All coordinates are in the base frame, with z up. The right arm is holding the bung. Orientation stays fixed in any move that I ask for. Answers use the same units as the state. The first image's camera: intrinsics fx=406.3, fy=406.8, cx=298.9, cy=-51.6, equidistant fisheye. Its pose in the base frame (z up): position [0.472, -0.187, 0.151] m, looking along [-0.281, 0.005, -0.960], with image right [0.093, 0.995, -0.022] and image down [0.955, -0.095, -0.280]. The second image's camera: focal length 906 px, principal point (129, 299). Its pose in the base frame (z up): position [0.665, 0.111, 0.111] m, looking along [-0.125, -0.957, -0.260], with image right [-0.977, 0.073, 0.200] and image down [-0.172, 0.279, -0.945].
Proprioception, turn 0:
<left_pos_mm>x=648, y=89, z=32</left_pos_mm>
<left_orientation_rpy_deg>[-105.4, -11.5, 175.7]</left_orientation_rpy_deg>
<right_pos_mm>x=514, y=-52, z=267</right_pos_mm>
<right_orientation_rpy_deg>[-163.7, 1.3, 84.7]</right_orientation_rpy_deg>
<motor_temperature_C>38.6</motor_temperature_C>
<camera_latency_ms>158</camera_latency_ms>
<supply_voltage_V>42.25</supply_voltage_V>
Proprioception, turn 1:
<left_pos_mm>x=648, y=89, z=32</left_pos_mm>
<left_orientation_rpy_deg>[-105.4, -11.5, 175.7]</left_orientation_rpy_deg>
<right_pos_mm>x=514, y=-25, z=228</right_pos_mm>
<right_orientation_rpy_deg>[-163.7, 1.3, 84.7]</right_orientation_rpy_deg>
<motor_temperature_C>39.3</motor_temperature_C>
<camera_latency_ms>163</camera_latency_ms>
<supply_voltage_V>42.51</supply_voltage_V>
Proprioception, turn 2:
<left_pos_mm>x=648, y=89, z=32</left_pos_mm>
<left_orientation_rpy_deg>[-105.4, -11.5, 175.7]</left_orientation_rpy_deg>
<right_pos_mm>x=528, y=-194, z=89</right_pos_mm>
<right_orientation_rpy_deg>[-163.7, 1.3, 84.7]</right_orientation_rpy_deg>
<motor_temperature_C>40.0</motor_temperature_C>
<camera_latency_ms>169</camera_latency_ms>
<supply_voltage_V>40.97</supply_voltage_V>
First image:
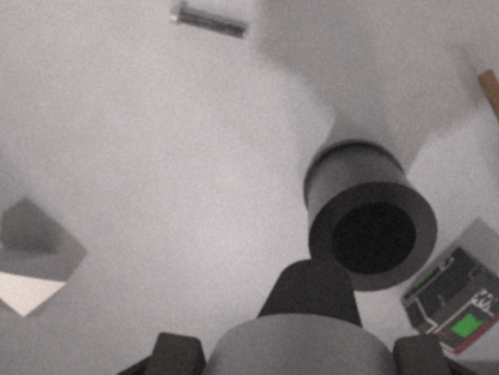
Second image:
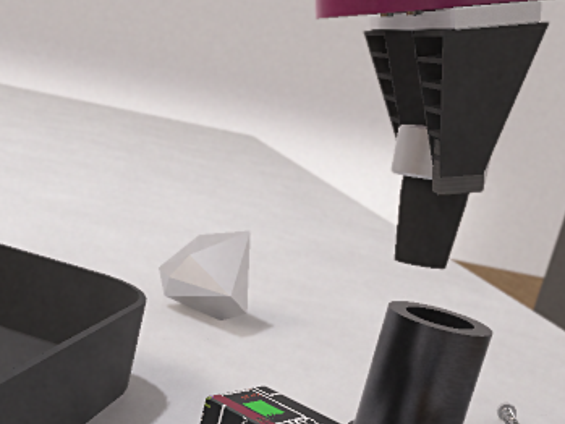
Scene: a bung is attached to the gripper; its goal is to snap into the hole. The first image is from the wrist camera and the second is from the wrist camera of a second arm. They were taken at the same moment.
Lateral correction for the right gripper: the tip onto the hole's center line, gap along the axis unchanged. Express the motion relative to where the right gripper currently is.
x=-5, y=16, z=0
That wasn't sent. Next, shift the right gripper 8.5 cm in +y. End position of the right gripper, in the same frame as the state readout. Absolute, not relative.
x=528, y=-109, z=89
